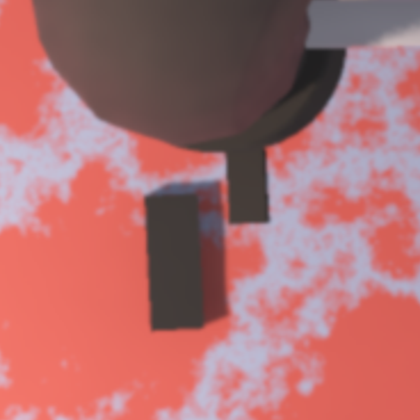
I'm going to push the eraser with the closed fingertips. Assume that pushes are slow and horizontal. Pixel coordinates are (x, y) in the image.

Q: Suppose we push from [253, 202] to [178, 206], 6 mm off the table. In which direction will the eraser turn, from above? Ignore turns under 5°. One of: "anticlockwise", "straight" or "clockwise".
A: anticlockwise
